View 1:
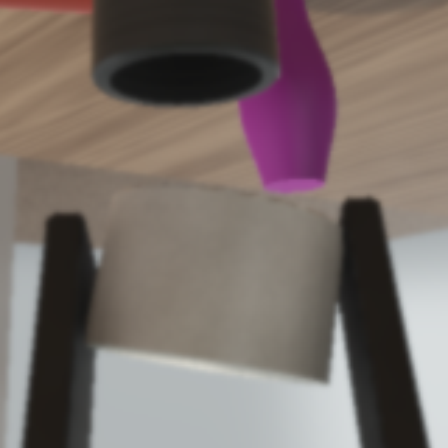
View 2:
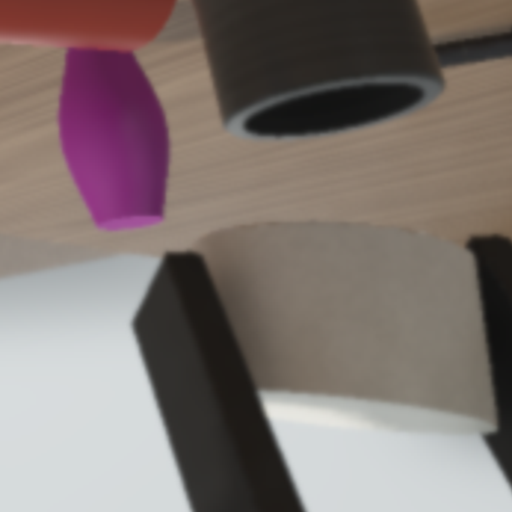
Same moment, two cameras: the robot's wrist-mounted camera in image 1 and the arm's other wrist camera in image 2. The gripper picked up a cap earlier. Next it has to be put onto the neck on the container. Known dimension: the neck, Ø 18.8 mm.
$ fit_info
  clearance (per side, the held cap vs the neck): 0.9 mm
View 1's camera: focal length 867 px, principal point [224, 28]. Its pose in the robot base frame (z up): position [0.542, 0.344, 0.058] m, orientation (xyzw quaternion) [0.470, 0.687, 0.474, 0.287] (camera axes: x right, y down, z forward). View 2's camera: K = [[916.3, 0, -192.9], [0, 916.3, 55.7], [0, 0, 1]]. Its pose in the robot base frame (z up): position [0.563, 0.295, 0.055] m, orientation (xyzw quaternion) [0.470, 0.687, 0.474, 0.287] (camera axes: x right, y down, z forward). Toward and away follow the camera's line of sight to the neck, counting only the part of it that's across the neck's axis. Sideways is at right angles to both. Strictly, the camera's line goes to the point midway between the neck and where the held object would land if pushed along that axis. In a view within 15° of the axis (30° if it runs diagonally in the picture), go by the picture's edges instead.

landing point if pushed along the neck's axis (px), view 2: [296, 152]
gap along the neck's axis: 11.0 mm

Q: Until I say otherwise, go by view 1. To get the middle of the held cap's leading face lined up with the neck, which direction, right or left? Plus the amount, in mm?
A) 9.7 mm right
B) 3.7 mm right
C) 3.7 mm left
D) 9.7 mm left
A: C
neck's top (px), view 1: [186, 80]
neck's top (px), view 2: [330, 111]

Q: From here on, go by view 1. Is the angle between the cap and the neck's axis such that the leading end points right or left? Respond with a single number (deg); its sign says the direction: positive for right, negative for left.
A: 12
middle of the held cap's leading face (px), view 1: [228, 215]
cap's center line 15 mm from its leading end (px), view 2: [334, 407]
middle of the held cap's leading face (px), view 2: [323, 254]

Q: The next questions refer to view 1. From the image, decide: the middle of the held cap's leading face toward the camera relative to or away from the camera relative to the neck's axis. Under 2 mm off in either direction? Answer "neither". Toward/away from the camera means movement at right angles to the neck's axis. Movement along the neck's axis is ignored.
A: away

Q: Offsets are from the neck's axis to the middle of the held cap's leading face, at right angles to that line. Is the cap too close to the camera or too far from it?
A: Too far
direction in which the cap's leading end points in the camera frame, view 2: [0.15, -0.91, 0.40]
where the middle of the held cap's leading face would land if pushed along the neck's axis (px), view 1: [223, 118]
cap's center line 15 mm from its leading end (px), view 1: [206, 360]
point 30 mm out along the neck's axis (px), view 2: [430, 458]
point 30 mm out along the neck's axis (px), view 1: [198, 408]

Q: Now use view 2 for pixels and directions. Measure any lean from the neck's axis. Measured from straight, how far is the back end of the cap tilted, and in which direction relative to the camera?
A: 7°, toward the camera

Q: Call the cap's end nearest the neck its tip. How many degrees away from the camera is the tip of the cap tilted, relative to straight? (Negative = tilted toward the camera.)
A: 7°
